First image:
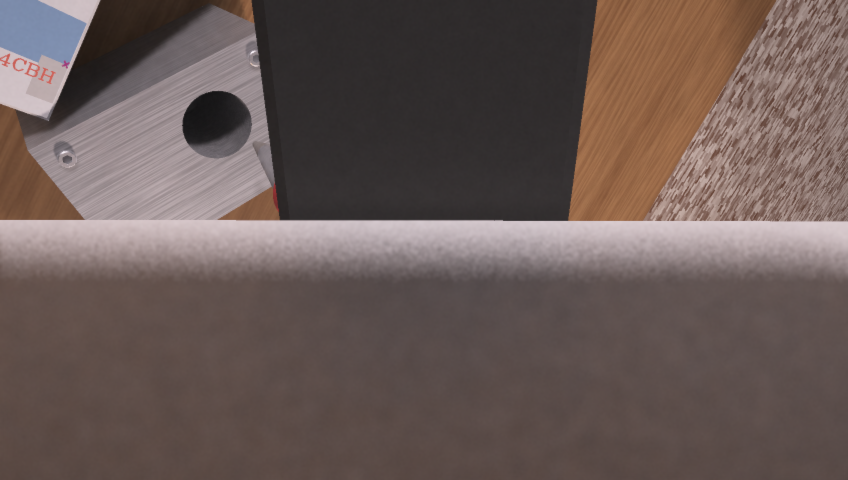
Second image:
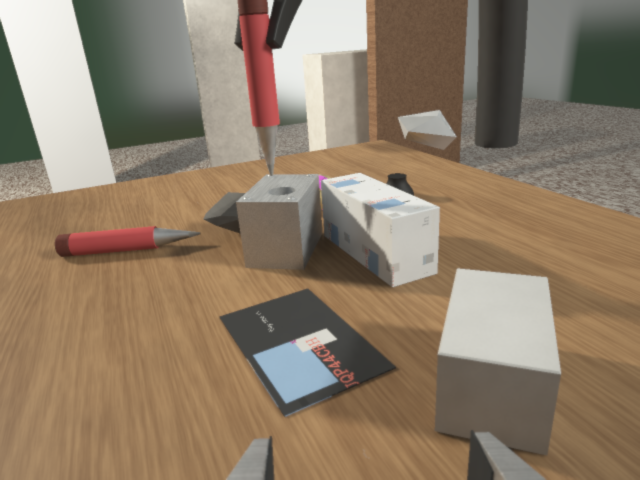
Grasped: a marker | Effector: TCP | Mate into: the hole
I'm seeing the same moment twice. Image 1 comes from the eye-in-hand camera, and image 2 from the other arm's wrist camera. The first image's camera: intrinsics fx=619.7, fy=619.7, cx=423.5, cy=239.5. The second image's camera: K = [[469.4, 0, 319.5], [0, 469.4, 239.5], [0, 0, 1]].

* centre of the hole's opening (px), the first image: (218, 125)
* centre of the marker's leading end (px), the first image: (255, 144)
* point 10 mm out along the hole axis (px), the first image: (230, 136)
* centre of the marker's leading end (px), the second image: (271, 175)
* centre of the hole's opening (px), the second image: (281, 190)
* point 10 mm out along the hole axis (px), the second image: (280, 176)
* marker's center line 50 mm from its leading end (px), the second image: (262, 94)
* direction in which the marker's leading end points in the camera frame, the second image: [0.07, 0.92, 0.39]
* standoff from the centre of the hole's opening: 11 mm
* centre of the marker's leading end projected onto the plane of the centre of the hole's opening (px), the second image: (273, 193)
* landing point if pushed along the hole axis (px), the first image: (240, 131)
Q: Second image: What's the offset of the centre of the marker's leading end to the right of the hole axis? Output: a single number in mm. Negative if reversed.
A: -5
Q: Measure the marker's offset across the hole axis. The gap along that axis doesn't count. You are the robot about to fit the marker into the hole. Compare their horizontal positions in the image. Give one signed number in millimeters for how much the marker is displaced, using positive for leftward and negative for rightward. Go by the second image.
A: +5 mm
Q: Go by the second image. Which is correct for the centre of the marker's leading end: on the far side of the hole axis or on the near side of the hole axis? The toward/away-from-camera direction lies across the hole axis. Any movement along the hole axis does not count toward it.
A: near side
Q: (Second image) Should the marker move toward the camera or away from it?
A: away
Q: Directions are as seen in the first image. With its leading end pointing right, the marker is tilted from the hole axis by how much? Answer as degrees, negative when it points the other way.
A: 0
